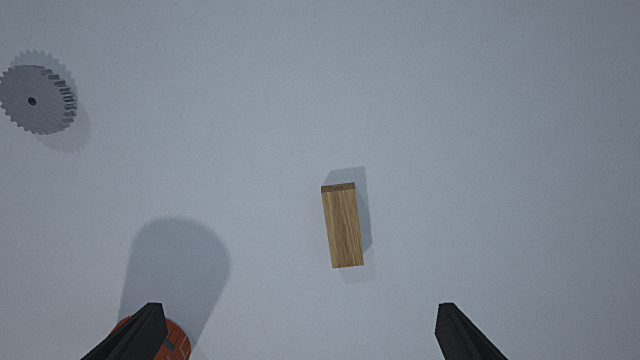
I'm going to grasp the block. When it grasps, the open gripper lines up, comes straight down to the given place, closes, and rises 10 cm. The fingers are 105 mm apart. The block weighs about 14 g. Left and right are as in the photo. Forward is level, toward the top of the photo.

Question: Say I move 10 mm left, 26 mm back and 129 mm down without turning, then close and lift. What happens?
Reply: It's held firmly, and lifts cleanly.
